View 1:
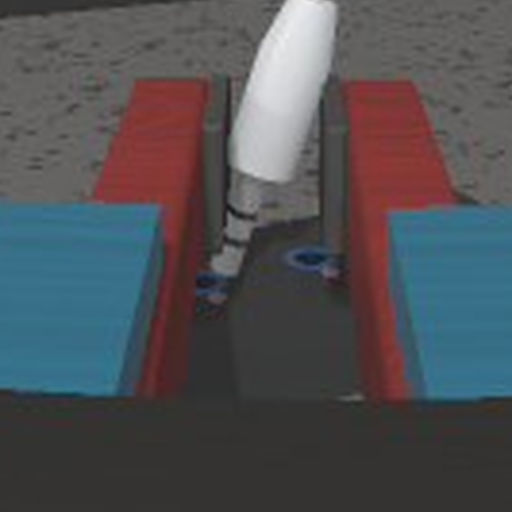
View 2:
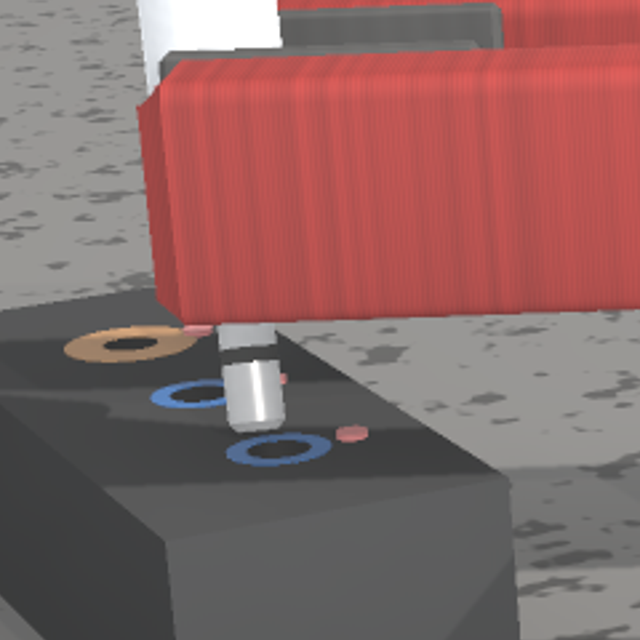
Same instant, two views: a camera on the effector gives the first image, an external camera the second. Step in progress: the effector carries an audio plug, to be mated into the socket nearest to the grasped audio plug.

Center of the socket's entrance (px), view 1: (199, 282)
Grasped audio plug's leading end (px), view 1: (222, 272)
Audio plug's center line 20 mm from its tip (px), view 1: (274, 120)
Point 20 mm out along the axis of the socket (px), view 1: (198, 124)
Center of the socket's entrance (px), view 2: (278, 449)
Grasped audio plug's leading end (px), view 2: (258, 430)
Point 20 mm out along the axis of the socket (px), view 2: (248, 132)
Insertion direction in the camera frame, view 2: [0.04, 0.94, 0.33]
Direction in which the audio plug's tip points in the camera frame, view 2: [0.11, 0.99, 0.03]
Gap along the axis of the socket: 0.5 mm
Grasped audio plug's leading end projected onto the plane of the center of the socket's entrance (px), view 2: (259, 438)
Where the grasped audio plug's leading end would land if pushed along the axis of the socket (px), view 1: (222, 276)
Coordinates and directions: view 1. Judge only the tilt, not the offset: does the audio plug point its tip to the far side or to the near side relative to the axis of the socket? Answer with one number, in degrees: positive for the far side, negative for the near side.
-4
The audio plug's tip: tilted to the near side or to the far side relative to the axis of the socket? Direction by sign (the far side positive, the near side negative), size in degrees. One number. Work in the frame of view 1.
-4
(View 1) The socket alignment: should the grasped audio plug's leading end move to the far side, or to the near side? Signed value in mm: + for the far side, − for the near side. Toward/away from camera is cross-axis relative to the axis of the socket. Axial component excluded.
-1.5
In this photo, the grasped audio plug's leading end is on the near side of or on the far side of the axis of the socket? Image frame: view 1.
Far side
